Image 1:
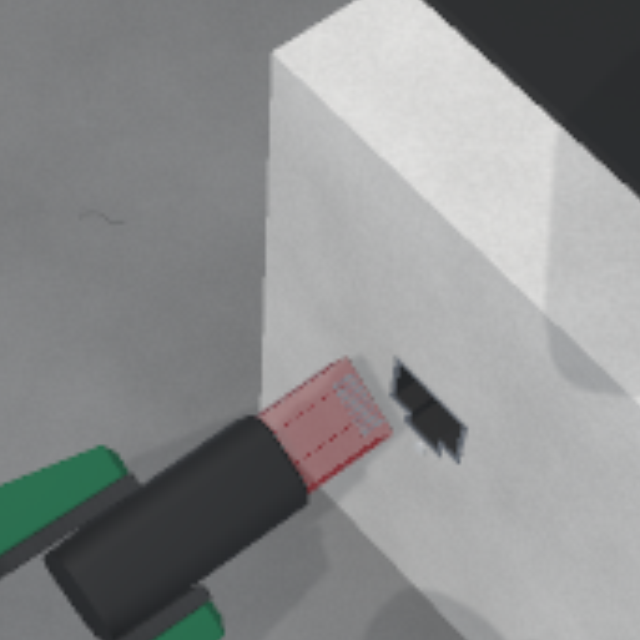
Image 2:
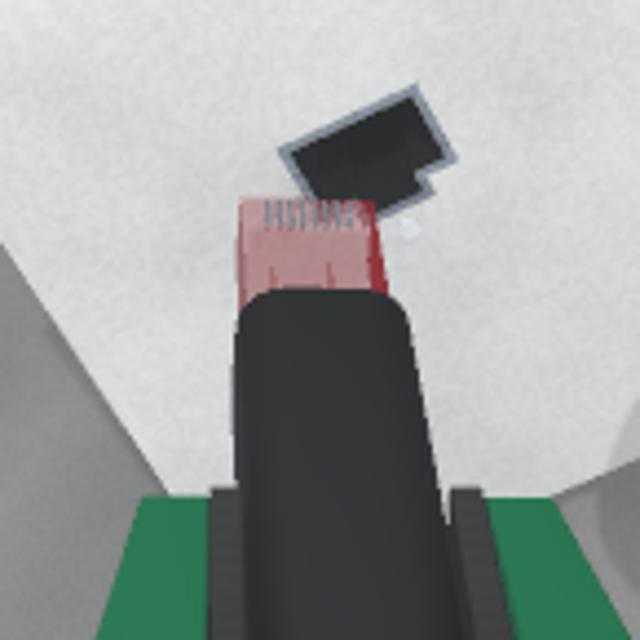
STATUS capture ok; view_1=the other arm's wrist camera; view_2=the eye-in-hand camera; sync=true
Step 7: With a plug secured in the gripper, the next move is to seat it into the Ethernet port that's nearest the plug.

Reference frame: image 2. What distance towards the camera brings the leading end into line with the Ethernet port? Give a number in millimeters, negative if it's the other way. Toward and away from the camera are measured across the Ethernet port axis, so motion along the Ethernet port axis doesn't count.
3

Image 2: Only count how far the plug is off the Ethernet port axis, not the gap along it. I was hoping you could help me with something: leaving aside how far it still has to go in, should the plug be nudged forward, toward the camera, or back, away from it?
forward

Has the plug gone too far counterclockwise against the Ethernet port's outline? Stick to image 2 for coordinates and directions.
No

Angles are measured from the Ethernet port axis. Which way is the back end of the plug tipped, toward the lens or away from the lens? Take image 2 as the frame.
Away from the lens
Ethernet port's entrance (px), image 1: (427, 410)
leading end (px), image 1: (363, 397)
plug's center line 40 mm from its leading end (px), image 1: (118, 569)
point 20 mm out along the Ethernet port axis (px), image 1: (311, 493)
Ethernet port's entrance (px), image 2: (367, 154)
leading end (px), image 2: (303, 227)
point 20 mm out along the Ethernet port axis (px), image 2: (395, 302)
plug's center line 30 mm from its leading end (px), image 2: (336, 514)
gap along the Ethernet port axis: 5 mm
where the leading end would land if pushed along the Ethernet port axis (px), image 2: (299, 193)
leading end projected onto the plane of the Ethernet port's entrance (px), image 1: (391, 377)

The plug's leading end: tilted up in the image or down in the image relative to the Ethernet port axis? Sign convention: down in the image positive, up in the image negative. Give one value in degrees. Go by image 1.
0
